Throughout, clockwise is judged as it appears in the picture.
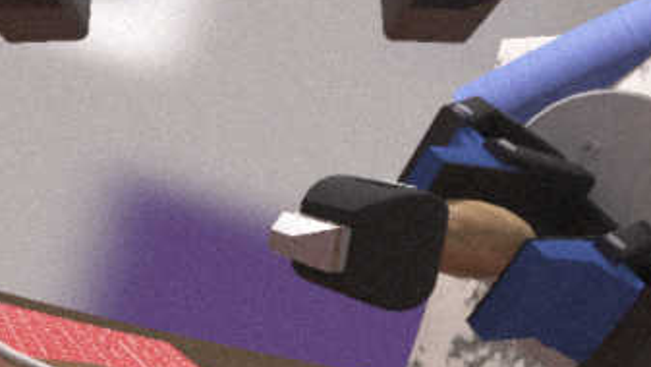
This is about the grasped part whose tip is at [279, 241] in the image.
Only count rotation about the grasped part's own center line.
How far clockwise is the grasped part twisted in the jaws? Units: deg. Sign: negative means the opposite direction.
-27
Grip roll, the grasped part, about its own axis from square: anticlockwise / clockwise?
Anticlockwise
